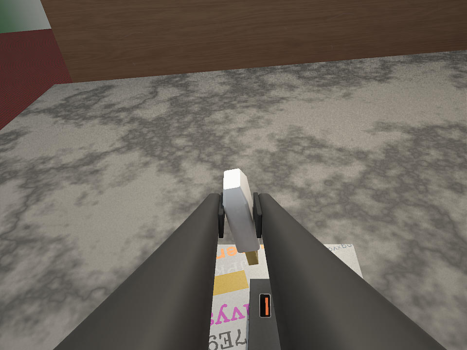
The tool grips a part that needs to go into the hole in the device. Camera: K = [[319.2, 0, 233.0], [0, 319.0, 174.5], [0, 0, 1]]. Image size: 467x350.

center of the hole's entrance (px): (265, 305)
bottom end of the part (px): (253, 254)
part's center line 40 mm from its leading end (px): (234, 187)
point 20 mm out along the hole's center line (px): (264, 282)
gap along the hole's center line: 37.6 mm
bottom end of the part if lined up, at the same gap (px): (263, 259)
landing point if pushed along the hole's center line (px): (256, 300)

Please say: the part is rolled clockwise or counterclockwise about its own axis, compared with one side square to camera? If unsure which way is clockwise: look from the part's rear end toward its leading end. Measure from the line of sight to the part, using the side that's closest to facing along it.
clockwise

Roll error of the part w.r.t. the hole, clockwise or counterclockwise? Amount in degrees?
counterclockwise, 4 degrees

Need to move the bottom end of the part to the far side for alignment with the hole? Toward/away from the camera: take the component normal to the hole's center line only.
no

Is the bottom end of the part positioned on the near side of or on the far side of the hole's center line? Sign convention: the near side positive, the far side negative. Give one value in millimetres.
-3.0

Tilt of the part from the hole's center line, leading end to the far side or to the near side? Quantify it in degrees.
0 degrees

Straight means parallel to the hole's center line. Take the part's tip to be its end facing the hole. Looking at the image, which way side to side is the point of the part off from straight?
Right

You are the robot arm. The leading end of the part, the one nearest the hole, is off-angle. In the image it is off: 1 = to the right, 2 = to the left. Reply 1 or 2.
1
